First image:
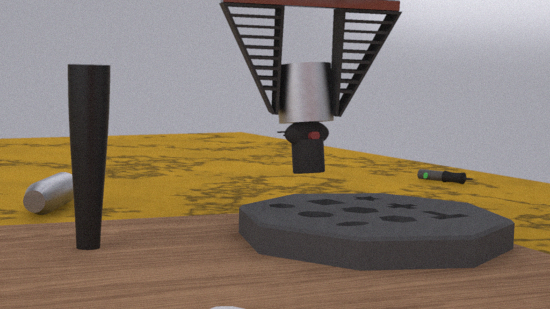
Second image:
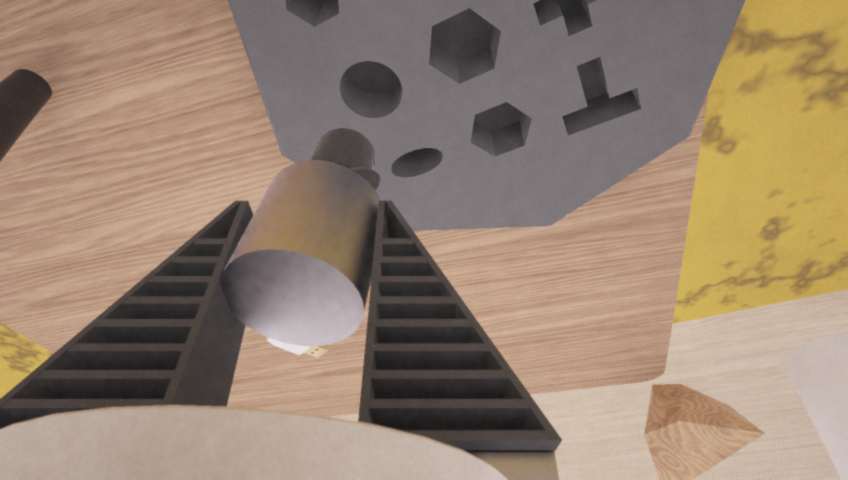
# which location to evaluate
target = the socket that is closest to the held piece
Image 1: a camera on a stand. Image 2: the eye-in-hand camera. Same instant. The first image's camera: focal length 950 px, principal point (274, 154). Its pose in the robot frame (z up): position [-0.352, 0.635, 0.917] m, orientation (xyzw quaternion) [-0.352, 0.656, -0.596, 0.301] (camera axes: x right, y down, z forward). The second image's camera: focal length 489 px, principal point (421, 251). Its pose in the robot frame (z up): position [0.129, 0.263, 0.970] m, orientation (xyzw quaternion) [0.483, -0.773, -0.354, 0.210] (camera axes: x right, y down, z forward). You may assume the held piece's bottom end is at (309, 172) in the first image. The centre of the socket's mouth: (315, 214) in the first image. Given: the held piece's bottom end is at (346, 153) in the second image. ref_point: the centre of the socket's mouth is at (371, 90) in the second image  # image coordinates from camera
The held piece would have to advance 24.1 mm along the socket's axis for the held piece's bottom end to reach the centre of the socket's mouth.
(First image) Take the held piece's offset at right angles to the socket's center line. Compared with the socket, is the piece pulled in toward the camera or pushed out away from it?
Pulled in
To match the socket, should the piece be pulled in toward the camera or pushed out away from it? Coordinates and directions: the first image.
Pushed out
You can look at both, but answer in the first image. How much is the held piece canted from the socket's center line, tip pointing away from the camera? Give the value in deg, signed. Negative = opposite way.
-5
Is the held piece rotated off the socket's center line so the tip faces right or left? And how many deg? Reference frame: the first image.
5 degrees right
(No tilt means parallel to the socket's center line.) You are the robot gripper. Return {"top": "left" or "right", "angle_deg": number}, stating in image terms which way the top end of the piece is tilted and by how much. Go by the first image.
{"top": "left", "angle_deg": 5}
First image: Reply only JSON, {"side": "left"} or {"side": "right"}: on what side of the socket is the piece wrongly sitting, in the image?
{"side": "left"}
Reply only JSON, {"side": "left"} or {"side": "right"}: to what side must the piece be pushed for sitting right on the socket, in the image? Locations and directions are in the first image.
{"side": "right"}
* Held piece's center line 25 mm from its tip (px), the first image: (306, 127)
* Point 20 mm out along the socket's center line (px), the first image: (316, 178)
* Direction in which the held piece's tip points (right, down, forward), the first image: [0.05, 1.00, 0.01]
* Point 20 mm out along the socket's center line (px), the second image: (365, 127)
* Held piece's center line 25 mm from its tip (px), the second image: (328, 204)
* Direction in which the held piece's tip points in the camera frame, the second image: [0.08, -0.67, 0.74]
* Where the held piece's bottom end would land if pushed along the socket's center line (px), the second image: (355, 108)
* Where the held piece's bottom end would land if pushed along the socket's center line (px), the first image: (307, 216)
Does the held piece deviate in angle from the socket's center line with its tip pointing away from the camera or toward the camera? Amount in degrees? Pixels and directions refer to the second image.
5 degrees away
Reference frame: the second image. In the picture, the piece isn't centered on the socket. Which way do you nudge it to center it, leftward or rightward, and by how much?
Rightward, 4.0 mm
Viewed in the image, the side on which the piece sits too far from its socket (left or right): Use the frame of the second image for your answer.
Left
